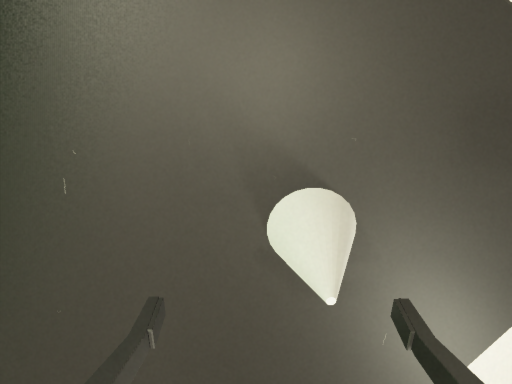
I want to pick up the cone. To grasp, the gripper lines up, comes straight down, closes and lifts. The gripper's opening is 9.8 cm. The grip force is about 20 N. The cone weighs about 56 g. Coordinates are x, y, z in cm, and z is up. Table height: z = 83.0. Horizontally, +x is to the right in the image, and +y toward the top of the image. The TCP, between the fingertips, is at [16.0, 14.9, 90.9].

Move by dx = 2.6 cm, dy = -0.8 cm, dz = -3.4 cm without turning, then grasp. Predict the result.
It's held firmly, and lifts cleanly.

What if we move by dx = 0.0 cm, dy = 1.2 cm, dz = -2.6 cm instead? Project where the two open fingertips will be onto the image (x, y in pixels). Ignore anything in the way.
[174, 249] and [377, 250]

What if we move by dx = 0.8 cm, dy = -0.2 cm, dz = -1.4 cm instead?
[188, 288] and [397, 289]

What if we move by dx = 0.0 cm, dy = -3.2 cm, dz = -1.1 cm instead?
[176, 341] and [375, 343]

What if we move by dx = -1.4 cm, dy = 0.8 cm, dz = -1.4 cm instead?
[139, 271] and [353, 272]

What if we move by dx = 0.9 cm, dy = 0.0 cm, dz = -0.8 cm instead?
[189, 293] and [406, 295]

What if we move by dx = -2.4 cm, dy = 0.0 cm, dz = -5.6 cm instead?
[145, 238] and [317, 239]
